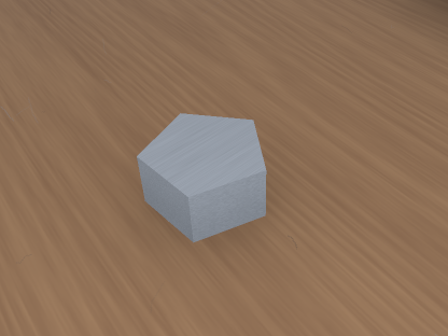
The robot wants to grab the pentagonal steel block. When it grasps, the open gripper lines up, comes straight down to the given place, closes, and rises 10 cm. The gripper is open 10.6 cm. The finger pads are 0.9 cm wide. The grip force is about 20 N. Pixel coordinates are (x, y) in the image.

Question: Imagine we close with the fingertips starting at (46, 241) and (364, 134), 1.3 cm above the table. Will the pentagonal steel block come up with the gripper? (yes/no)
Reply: yes
